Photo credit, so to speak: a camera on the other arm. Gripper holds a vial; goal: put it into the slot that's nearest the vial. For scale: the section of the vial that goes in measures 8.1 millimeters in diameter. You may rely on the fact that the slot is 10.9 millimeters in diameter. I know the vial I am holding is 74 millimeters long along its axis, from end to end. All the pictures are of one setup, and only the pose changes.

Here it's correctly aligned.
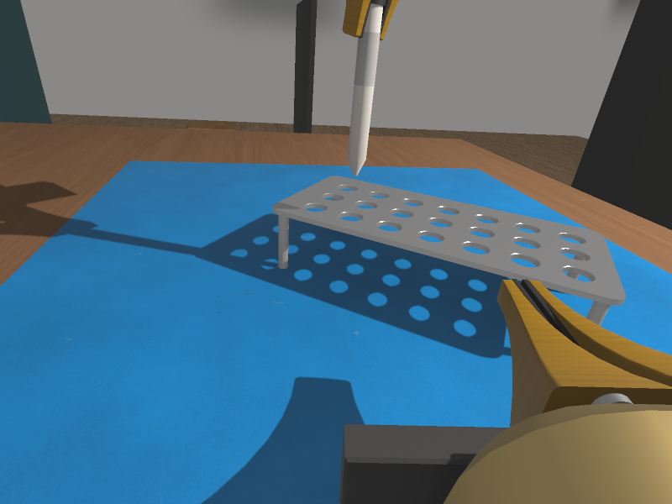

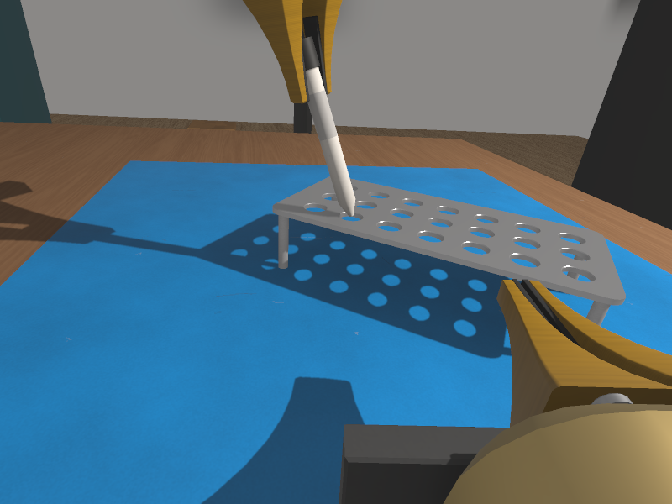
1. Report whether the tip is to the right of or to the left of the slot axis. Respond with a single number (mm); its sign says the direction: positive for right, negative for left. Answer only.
0.2
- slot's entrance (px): (350, 216)
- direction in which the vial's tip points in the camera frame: [0.28, 0.87, 0.40]
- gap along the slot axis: 0.5 mm

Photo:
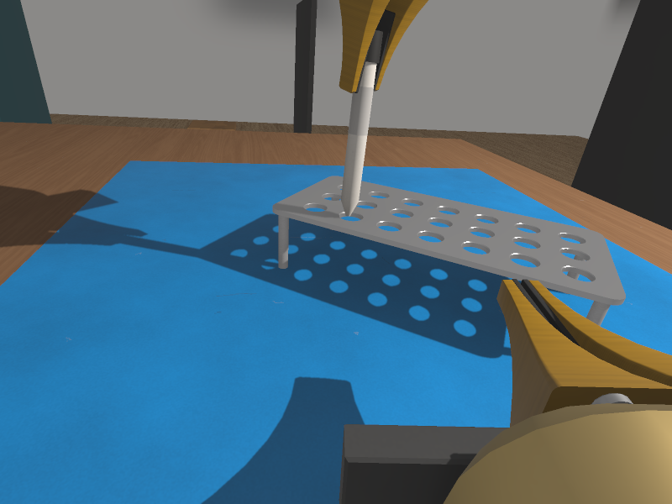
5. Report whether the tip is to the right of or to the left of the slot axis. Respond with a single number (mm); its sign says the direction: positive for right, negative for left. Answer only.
-1.4
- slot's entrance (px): (350, 216)
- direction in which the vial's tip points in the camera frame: [-0.10, 0.89, 0.44]
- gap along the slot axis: 1.0 mm

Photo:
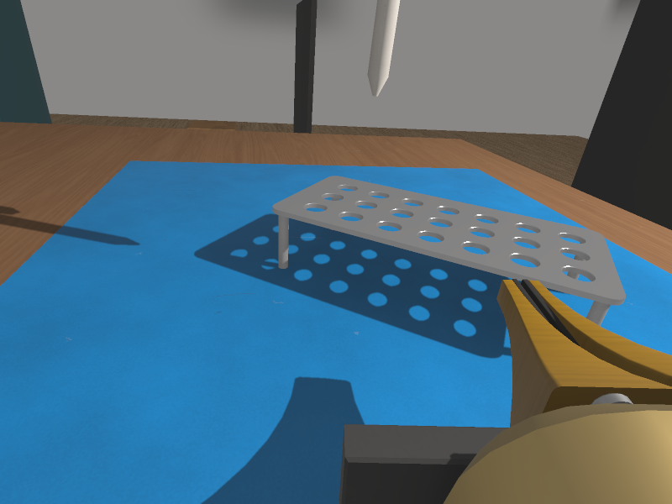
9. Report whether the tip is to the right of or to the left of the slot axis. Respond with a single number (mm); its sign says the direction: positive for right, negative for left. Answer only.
4.8
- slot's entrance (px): (350, 216)
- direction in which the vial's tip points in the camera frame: [-0.11, 0.90, 0.43]
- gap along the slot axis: 53.1 mm
